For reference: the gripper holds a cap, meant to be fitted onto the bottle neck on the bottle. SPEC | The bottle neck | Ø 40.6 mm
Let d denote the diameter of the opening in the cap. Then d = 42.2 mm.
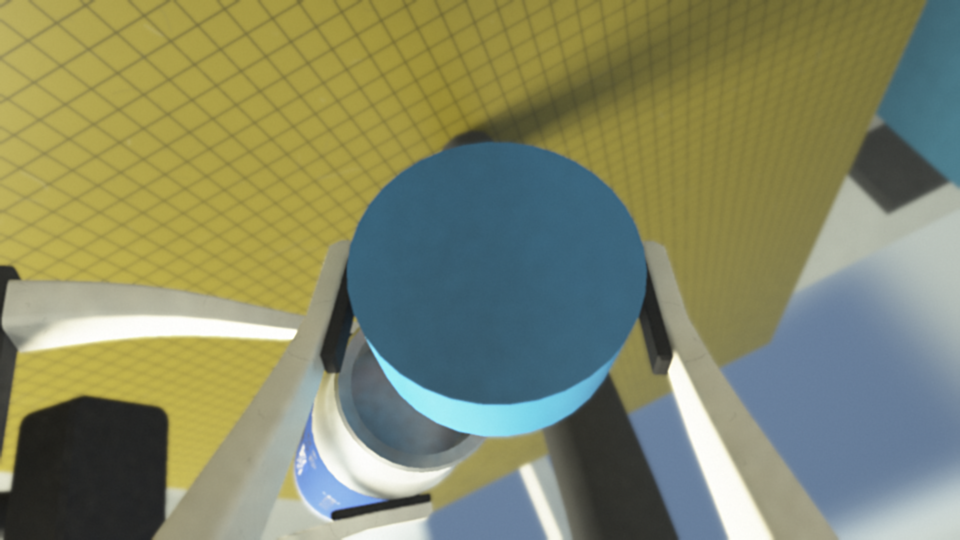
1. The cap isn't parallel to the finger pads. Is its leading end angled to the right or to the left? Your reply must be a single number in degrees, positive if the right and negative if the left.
0
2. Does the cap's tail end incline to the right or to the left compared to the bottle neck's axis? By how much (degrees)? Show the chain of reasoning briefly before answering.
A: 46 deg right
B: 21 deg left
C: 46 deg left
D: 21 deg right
Leading end at [496, 310]
20 mm back along its center line: [496, 257]
If it were straight, that would be at [542, 259]
The difference has a component of 43.2 px to the left
At about 6.07 px/mm, that's 43.2 / 6.07 = 7.1 mm
Its tail end leans asin(7.1 / 20) = 21° that way, so its leading end points to the right
Final answer: B
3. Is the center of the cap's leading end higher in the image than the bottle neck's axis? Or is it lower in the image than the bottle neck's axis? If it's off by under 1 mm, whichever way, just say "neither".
higher
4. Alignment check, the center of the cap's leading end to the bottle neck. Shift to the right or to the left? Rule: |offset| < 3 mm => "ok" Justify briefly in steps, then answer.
Leading end at [496, 310], bottle neck at [422, 382]
Gap along the axis ≈ 39.1 mm
Pushed straight on, it lands at [438, 374]
Its miss has a component of 15.8 px to the right
Scale that way ≈ 4.07 px/mm
Offset = 15.8 / 4.07 = 3.9 mm
Final answer: left
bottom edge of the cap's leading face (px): [496, 436]
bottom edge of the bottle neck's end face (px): [417, 468]
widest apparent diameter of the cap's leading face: 248 px
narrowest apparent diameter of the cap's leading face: 227 px
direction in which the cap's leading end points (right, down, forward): [0.01, 0.47, 0.88]
